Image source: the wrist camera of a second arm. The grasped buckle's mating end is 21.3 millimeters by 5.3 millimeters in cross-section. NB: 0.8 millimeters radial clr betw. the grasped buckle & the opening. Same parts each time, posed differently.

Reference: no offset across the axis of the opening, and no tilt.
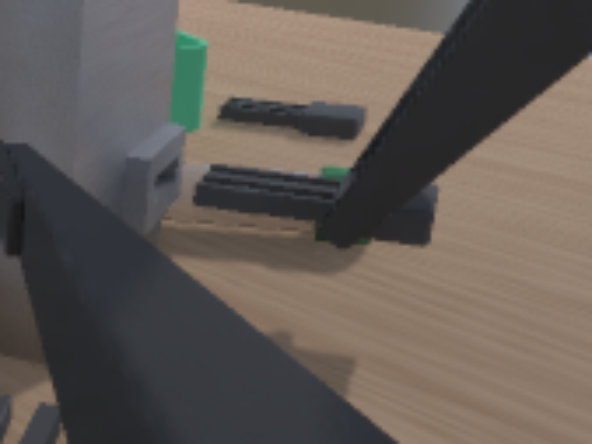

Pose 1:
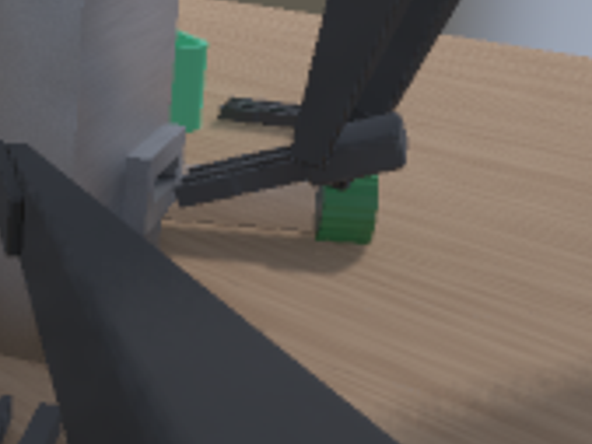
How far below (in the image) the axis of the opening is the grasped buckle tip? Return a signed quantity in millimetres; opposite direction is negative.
2
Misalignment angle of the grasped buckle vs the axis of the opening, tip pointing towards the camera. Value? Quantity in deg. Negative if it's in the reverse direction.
-3.5
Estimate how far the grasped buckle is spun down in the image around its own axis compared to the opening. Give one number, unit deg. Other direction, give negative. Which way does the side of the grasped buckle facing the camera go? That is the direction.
0.2
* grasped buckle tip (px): [183, 187]
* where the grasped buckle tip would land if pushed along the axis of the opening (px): [170, 185]
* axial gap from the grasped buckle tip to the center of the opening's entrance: 3 mm

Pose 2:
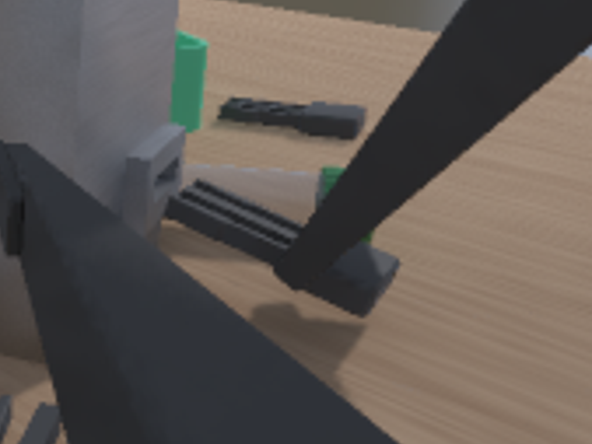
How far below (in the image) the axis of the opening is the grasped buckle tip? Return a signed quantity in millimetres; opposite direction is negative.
4
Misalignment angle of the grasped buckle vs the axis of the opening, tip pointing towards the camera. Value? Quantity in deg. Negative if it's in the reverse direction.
-2.6
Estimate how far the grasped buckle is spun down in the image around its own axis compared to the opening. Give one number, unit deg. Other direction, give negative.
0.3
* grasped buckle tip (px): [180, 195]
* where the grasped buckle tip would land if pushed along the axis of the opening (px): [167, 193]
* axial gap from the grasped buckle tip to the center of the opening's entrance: 3 mm

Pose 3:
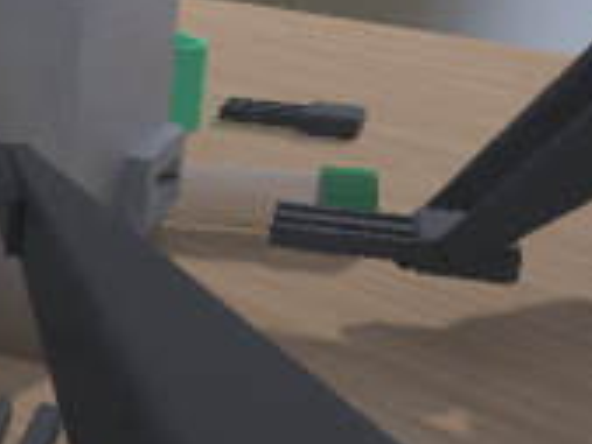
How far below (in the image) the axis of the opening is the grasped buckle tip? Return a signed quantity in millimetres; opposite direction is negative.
7
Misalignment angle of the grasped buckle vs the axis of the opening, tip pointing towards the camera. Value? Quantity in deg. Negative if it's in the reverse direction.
4.6
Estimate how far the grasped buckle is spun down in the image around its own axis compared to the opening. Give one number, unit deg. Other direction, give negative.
-0.2
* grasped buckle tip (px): [272, 222]
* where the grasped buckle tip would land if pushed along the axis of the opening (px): [163, 206]
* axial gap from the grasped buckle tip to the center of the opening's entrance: 25 mm

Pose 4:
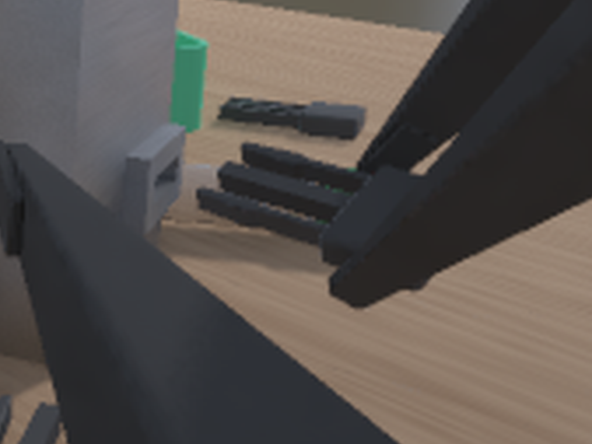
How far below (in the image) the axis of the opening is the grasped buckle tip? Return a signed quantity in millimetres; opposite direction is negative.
-3
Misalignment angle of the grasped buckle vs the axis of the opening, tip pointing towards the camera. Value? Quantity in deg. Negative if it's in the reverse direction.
-20.3
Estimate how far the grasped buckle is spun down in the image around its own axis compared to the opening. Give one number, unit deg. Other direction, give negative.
26.0
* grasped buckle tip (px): [222, 174]
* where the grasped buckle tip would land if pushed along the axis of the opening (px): [150, 165]
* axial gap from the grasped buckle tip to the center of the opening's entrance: 16 mm

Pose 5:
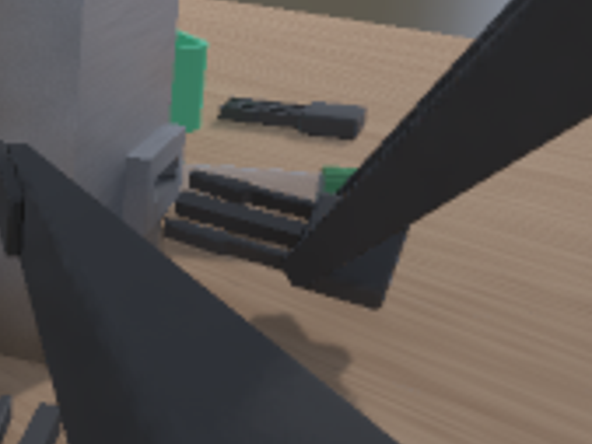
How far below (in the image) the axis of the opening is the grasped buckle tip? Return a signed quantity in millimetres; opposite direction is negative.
5
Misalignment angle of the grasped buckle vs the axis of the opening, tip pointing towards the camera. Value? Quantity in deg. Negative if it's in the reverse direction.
-1.4
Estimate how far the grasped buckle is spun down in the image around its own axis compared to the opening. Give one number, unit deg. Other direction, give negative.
29.2
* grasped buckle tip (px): [178, 202]
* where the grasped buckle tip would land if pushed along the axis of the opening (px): [165, 200]
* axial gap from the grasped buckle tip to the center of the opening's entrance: 3 mm

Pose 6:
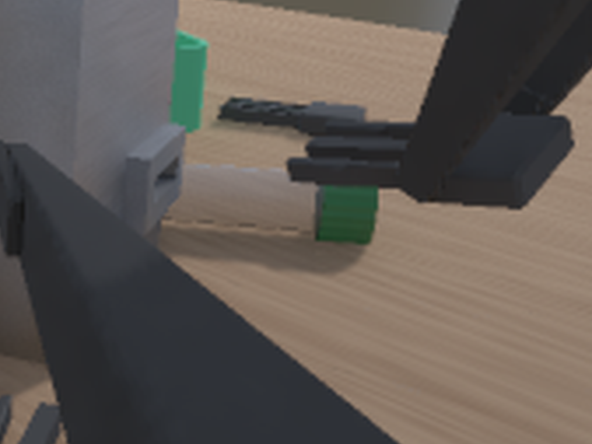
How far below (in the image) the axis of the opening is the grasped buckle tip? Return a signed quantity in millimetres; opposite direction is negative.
-11
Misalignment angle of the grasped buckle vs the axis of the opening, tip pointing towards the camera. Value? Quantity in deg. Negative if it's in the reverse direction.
-25.4
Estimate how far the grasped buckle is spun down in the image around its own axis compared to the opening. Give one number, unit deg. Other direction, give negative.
17.3
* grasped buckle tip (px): [310, 151]
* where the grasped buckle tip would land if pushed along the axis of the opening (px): [169, 134]
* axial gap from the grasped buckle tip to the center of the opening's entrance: 32 mm

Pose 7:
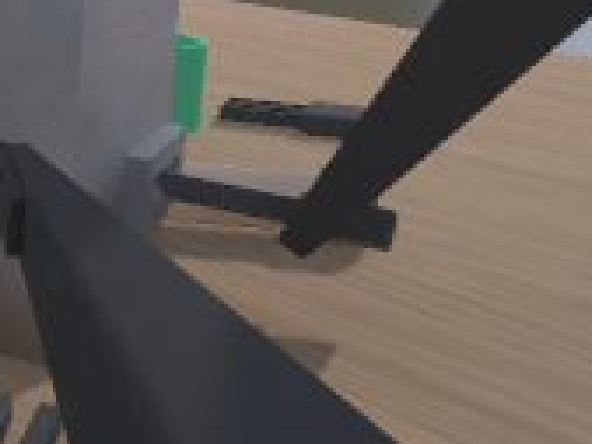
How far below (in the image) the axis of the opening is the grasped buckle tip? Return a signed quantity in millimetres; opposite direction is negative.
2
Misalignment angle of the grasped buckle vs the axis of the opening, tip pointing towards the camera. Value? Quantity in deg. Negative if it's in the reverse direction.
1.3
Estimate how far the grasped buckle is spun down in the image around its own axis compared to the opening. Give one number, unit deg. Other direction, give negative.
-21.1
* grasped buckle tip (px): [169, 186]
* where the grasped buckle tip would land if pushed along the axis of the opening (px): [162, 185]
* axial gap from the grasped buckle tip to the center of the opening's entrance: 2 mm
